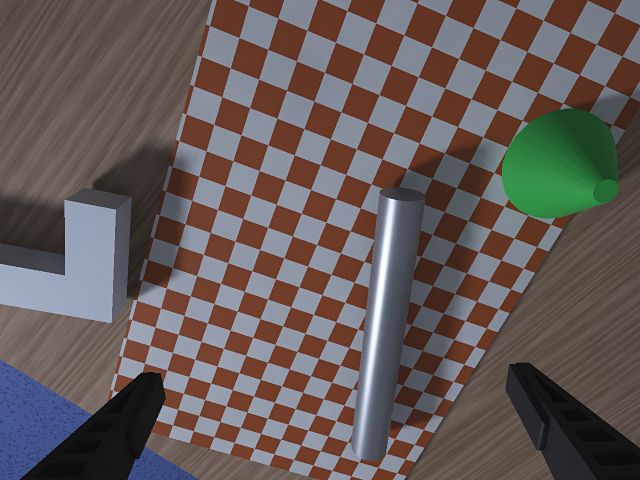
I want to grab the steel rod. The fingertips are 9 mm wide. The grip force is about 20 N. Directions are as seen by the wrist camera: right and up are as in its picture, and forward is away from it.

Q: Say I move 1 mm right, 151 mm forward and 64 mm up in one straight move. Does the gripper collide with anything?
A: Yes.
